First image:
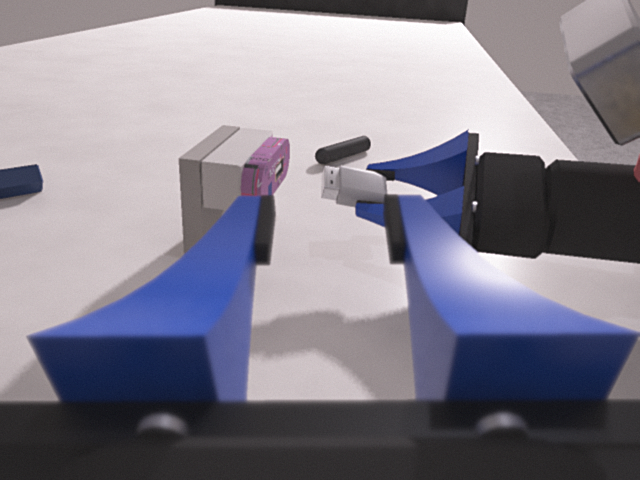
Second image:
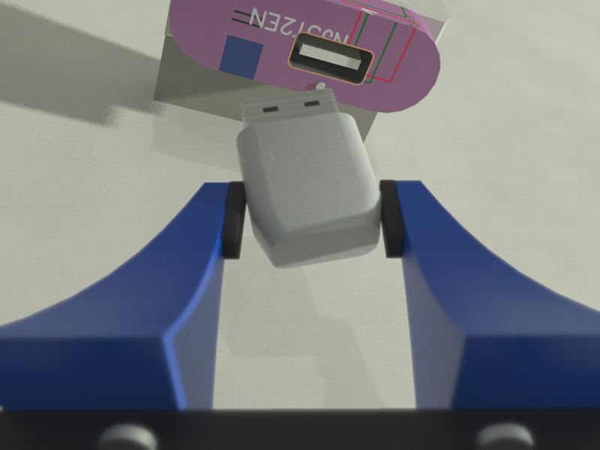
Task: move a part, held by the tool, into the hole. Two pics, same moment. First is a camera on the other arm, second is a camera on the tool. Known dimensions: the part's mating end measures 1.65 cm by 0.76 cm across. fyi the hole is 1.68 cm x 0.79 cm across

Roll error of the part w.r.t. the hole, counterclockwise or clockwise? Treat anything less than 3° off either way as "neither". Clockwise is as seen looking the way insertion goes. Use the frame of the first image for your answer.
Counterclockwise
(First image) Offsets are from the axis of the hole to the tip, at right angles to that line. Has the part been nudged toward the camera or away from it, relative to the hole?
Toward it
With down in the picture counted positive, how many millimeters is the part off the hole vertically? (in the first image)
3.6 mm
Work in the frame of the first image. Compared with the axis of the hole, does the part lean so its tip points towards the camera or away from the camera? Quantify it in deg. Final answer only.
Towards, 16°
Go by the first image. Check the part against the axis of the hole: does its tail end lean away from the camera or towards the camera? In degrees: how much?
Away, 16°
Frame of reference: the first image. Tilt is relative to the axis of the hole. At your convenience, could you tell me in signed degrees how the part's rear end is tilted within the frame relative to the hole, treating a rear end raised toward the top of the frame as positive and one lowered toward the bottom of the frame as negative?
-4°
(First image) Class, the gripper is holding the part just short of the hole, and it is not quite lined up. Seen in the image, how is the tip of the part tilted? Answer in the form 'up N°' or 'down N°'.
up 4°
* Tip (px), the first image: (322, 181)
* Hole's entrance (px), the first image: (279, 169)
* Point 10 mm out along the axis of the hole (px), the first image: (299, 171)
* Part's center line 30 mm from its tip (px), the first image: (383, 193)
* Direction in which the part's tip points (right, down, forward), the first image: [-0.98, -0.17, -0.14]
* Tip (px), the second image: (287, 108)
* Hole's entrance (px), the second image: (330, 59)
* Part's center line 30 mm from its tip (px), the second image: (324, 244)
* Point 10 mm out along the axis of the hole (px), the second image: (334, 83)
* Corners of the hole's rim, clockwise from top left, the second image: (298, 31), (374, 53), (360, 85), (287, 65)
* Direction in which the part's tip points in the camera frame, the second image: [-0.21, -0.81, 0.55]
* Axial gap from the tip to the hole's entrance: 23.8 mm
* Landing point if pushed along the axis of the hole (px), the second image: (284, 47)
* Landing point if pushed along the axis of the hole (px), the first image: (274, 176)
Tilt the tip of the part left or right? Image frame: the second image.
Right
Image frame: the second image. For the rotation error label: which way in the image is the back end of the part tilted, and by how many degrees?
Right, 8°
